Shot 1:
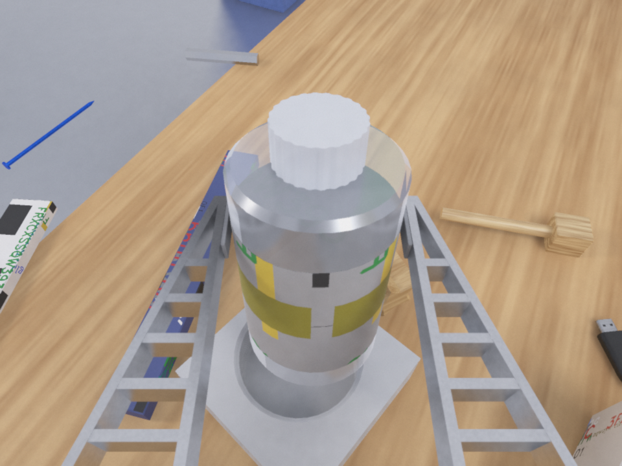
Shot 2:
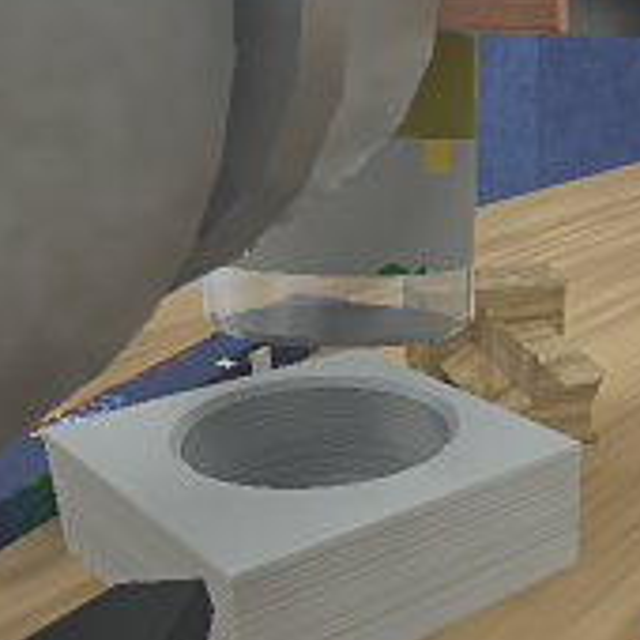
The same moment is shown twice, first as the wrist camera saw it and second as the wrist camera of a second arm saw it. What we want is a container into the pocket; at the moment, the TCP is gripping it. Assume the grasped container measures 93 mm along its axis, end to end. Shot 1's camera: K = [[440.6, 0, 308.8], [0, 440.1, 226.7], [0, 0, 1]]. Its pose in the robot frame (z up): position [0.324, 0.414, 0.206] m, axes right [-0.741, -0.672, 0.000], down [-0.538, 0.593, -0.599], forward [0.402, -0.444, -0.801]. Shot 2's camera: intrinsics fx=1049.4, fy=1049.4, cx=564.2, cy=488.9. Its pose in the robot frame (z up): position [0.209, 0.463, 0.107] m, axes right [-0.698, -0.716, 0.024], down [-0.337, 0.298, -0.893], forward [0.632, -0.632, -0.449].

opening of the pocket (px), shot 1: [298, 353]
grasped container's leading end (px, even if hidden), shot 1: [312, 327]
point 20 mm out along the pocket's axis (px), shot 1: [297, 334]
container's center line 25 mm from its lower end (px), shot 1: [313, 289]
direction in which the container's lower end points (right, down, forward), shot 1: [-0.01, 0.70, 0.72]
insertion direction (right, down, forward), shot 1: [0.00, 0.60, 0.80]
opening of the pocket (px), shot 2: [317, 425]
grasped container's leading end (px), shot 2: [342, 323]
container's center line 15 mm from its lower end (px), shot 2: [340, 240]
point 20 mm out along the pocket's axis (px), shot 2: [308, 324]
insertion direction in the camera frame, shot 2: [-0.02, 0.89, 0.45]
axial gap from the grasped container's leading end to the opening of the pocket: 20 mm
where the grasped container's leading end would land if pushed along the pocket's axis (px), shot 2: [349, 421]
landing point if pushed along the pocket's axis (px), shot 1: [312, 347]
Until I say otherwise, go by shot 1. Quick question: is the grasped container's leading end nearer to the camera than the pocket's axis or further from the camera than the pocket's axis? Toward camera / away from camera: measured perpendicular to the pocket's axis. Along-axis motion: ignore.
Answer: further
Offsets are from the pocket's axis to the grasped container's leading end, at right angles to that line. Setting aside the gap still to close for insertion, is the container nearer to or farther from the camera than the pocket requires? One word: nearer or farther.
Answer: farther
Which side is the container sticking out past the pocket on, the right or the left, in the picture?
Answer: right
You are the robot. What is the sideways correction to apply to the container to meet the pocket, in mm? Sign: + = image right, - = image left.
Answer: -6 mm
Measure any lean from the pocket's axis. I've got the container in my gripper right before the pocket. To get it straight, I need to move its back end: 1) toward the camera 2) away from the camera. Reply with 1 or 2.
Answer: 1
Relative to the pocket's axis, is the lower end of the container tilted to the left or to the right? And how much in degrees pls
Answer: left, 1°
